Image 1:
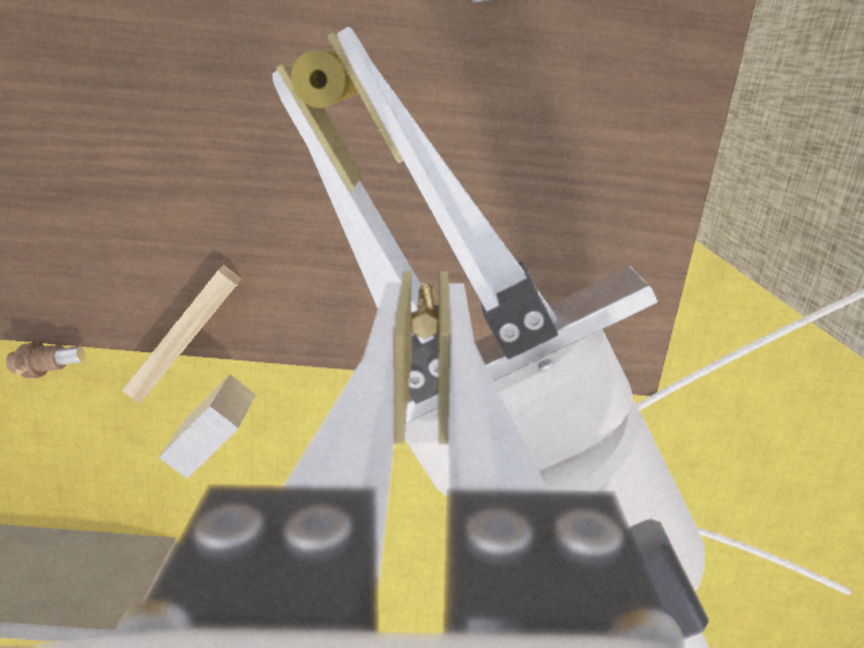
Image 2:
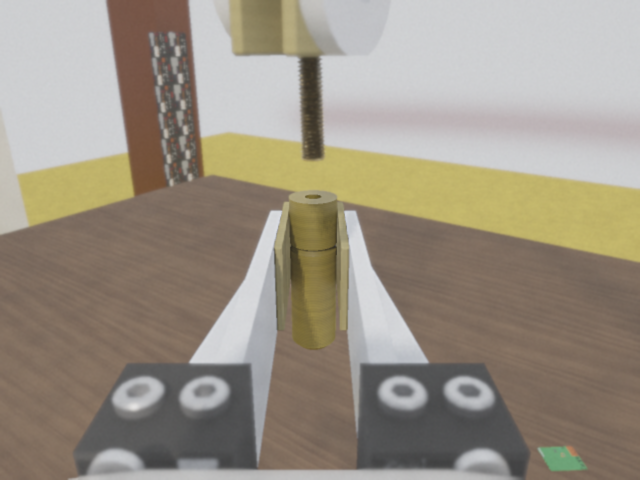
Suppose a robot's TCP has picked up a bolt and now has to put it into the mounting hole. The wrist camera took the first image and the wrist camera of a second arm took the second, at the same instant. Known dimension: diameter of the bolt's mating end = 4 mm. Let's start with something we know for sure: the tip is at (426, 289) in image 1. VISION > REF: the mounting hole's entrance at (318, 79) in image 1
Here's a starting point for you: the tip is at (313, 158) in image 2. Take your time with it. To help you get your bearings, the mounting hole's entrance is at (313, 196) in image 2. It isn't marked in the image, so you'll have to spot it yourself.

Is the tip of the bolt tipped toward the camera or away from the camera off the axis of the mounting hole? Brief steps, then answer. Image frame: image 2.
Tip at (313, 158)
10 mm back along its center line: (311, 94)
If it were straight, that would be at (312, 94)
The difference has a component of 0.3 px toward the camera
At about 0.59 px/mm, that's 0.3 / 0.59 = 0.5 mm
Its back end leans asin(0.5 / 10) = 3° that way, so its tip points away from the camera
Answer: away
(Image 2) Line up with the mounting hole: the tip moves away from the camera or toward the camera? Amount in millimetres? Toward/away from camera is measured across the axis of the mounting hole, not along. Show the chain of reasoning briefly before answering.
Tip at (313, 158), mounting hole at (313, 196)
Gap along the axis ≈ 23.1 mm
Pushed straight in, it lands at (313, 287)
Its miss has a component of 85.5 px toward the camera
Scale that way ≈ 1.51 px/mm
Offset = 85.5 / 1.51 = 56.6 mm
Answer: 56.6 mm away
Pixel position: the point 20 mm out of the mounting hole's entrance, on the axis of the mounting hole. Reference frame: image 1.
(303, 81)
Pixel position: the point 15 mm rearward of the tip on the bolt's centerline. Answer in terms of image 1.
(425, 314)
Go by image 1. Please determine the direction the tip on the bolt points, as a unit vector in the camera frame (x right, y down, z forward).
[0.01, -0.42, 0.91]
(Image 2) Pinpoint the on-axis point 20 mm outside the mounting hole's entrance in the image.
(312, 125)
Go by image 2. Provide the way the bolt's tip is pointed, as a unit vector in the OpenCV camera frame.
[0.03, 0.91, 0.41]
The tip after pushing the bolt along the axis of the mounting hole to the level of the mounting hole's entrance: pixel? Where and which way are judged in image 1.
(427, 264)
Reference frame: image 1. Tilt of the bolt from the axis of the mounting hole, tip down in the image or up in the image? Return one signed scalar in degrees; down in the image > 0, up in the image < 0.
-3
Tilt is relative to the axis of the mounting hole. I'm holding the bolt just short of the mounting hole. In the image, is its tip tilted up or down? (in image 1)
Up
